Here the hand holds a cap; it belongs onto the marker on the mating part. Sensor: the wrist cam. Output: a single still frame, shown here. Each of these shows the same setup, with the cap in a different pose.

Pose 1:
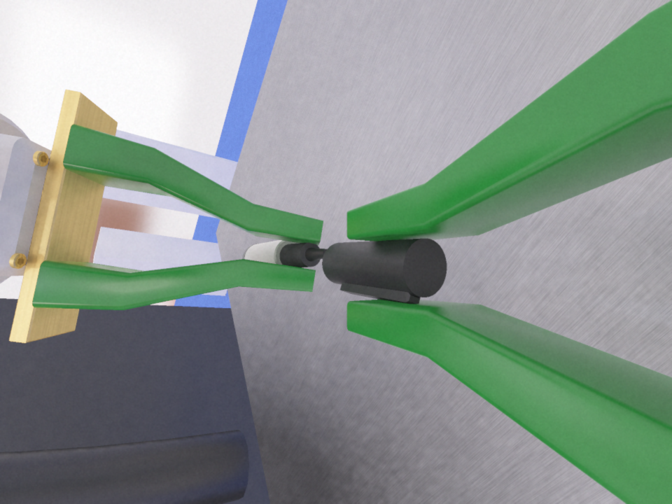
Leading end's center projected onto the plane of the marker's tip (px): (327, 263)

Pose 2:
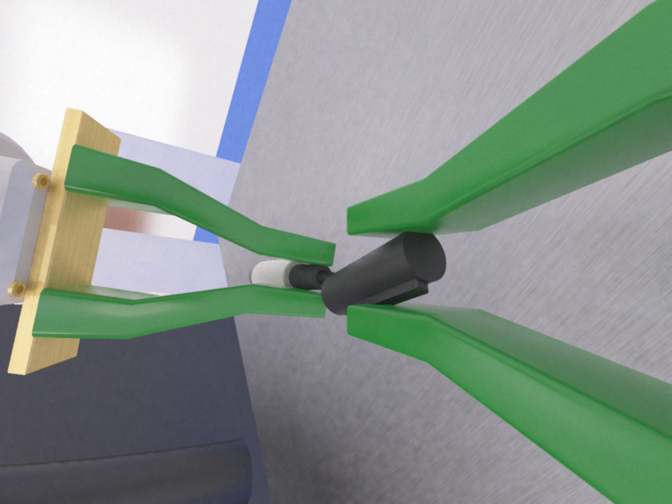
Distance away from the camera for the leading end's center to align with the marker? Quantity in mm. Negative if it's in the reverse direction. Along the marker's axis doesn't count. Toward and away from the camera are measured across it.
1
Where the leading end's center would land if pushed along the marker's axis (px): (335, 294)

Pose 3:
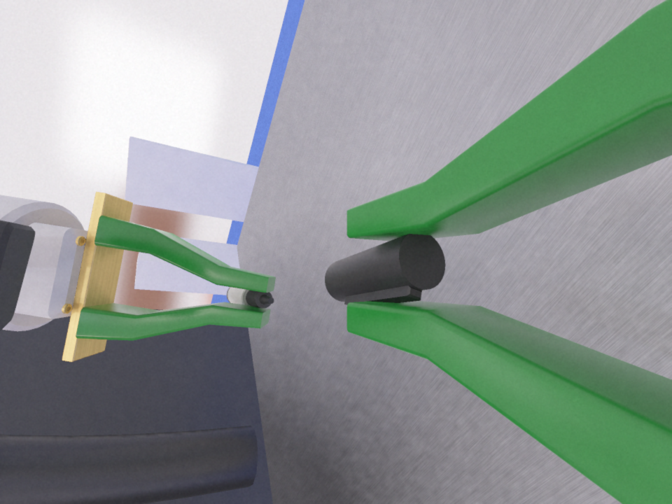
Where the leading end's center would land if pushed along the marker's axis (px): (274, 278)
